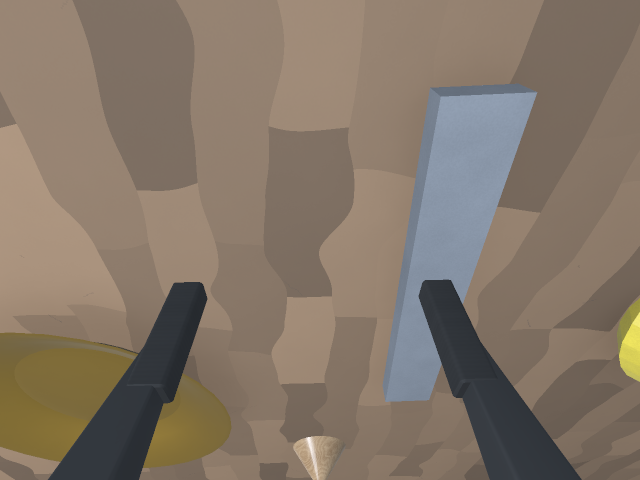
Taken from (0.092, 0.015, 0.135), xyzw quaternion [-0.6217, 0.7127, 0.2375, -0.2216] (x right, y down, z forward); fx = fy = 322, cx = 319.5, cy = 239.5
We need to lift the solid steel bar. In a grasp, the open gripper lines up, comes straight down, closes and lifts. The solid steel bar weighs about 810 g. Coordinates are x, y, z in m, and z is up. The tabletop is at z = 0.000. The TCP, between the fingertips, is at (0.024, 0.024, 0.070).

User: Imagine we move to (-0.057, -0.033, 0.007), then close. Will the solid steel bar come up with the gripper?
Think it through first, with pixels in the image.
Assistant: Open fingertips: (377, 295) and (482, 294)
Their height above the table: 0.007 m
Way in: clear.
The fingers overlap it by 0.006 m from their tips.
Width at the pads: 0.034 m
Once gripped, the pads press on it head-on.
Weight: about 810 g
Center of mass: (429, 296), 0.002 m horizontally from the middle of where it's gripped
The pads can hold that.
Answer: Yes

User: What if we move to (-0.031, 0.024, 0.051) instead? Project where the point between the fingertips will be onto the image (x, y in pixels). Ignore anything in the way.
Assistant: (331, 344)

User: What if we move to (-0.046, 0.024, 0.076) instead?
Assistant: (337, 418)

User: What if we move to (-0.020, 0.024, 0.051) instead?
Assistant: (328, 328)

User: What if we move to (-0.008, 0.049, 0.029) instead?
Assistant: (268, 276)

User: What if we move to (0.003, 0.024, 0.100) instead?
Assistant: (325, 430)
